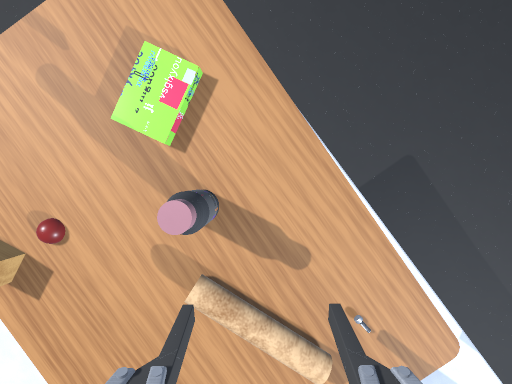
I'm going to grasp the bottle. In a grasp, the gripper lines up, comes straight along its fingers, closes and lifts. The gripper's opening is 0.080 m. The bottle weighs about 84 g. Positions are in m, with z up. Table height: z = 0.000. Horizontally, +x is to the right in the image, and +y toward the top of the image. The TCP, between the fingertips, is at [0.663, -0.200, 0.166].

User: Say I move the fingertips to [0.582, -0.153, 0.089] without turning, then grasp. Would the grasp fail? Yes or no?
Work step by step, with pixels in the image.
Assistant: Open fingertips: [123, 218] and [214, 217]
Their height above the table: 0.089 m
Way in: clear.
The fingers overlap it by 0.021 m from their tips.
Width at the pads: 0.030 m
Once gripped, the pads press on it head-on.
Weight: about 84 g
Center of mass: [192, 210]
The pads can hold that.
Answer: No
